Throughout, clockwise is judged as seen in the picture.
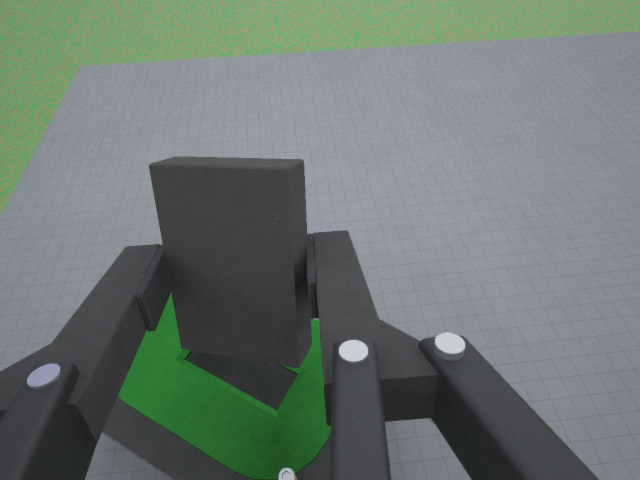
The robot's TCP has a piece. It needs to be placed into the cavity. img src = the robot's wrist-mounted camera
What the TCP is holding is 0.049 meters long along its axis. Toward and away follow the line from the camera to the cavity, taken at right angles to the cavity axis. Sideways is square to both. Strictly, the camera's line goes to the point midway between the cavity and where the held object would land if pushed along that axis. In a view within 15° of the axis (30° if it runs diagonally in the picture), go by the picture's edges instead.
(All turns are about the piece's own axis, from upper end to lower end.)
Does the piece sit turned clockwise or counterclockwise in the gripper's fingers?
clockwise
